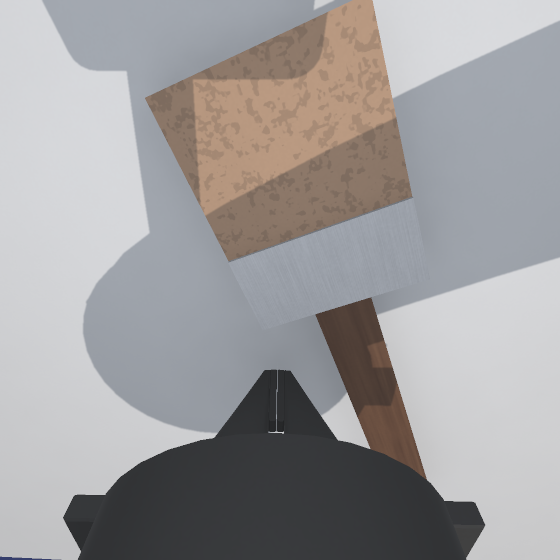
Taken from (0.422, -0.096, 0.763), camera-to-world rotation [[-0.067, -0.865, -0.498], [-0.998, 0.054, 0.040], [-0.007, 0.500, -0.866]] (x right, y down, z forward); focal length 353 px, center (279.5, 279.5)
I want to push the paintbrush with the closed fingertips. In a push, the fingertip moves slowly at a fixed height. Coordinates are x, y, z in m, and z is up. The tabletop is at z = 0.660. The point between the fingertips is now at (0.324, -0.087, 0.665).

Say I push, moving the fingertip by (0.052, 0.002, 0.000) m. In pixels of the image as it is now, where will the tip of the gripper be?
(257, 251)

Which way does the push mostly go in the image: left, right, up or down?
up

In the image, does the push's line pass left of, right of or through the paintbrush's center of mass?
Left of it

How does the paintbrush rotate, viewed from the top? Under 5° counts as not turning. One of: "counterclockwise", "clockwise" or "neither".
clockwise
